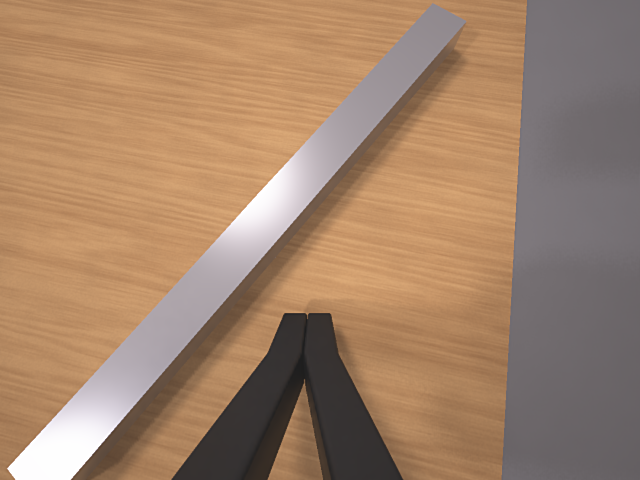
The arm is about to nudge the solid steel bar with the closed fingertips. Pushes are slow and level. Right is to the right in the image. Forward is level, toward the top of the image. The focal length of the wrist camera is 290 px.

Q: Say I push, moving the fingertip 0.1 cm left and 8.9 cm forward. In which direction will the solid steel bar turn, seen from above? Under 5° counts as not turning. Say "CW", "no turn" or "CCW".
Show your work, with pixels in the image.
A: The push goes from (307, 328) to (306, 111).
In the image, it goes mostly up.
The center of mass is at (279, 212).
The push's line passes right of the center of mass.
Pushing up, right of the center of mass, turns it counterclockwise.
Answer: CCW
